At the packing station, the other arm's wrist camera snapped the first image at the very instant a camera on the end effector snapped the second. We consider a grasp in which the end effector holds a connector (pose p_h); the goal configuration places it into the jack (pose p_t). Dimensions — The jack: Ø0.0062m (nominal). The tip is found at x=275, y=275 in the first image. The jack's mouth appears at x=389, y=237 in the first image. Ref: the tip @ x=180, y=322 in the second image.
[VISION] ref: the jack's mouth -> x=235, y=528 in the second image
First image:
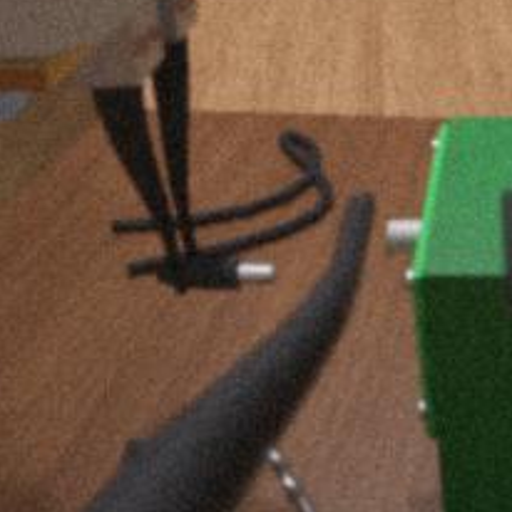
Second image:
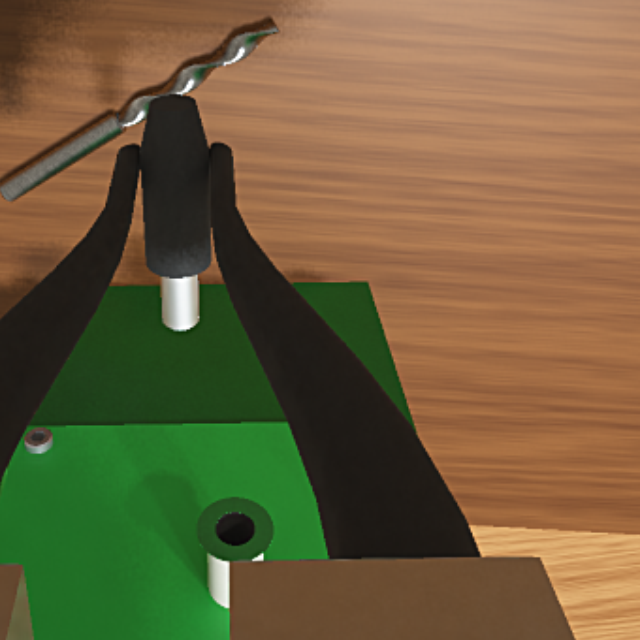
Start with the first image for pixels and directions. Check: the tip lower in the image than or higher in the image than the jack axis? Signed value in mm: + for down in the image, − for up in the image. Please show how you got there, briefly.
Tip at x=275, y=275, jack at x=389, y=237
Gap along the axis ≈ 32.7 mm
Pushed straight in, it lands at x=388, y=276
Its miss has a component of 39.5 px down in the image
Scale that way ≈ 3.56 px/mm
Offset = 39.5 / 3.56 = 11.1 mm
Answer: 11.1

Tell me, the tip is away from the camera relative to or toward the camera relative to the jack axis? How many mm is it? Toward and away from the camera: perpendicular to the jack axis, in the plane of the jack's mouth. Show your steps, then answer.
The first image: tip at x=275, y=275, jack at x=389, y=237
The second image: tip at x=180, y=322, jack at x=235, y=528
Let g be the gap along the axis, d the offset away from the first image's camera, and s the offset downward in the first image
s ≈ 11.1 mm
In the first image it looks 32.6 mm out along the axis: 0.99 g - 0.15 d = 32.6
In the second image it looks -7.9 mm across the axis (right is positive): 0.81 d - 0.59 s = -7.9
Solving: g = 32.7 mm, d = -1.7 mm
Answer: toward, 1.7 mm
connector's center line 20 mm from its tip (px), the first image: x=209, y=273
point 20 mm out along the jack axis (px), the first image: x=320, y=237
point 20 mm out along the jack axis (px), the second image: x=234, y=428
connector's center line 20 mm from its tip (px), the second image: x=176, y=205
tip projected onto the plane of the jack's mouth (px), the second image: x=186, y=487

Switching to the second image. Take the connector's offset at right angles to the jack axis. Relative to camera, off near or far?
Far
